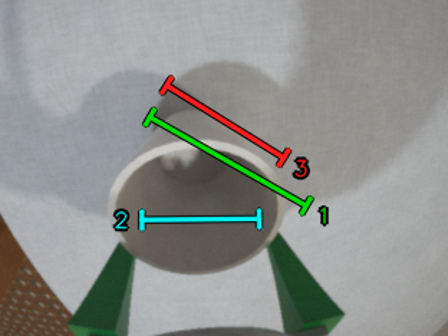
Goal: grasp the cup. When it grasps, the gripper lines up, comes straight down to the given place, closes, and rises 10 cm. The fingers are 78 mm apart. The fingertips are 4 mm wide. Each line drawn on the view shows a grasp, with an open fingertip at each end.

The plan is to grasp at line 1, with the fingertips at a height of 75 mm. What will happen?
The fingers miss it, and close on air.
